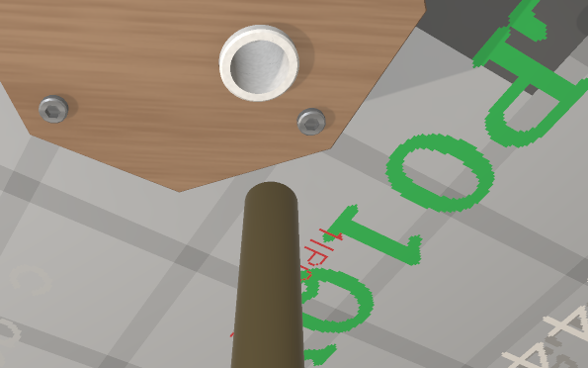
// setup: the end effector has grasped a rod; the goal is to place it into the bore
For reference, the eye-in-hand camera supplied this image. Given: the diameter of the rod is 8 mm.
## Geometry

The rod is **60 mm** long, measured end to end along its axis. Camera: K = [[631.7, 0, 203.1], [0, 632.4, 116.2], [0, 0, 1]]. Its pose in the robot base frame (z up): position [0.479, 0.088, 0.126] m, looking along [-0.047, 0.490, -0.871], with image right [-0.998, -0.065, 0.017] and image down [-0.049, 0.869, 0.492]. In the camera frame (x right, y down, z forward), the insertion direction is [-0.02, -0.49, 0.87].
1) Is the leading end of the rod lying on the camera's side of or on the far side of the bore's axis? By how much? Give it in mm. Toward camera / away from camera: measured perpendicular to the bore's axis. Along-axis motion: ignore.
Far side, 12.3 mm

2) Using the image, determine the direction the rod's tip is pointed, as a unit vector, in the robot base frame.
[-0.12, 0.01, -0.99]

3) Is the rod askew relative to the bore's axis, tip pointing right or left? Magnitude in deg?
Right, 7°

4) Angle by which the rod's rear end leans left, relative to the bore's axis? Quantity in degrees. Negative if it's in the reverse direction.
7

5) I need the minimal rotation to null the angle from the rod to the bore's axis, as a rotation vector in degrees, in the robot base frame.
[-1, -7, 0]

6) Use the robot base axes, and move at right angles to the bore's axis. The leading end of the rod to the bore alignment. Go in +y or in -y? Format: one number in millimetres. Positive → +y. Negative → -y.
-12.4

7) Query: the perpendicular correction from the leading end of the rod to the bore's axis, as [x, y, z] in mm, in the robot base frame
[1.1, -12.4, 0.0]

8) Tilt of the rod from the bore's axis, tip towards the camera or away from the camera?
Away

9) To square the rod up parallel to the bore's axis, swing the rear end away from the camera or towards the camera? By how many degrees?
Away, 3°

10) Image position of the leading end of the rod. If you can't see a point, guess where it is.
[271, 201]

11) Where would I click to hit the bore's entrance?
[259, 67]

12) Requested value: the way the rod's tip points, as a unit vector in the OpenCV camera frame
[0.11, -0.47, 0.88]

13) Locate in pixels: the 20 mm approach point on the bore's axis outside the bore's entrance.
[272, 126]

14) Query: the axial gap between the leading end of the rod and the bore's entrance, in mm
21.0 mm

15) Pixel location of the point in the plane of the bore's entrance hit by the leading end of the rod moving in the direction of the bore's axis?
[258, 130]
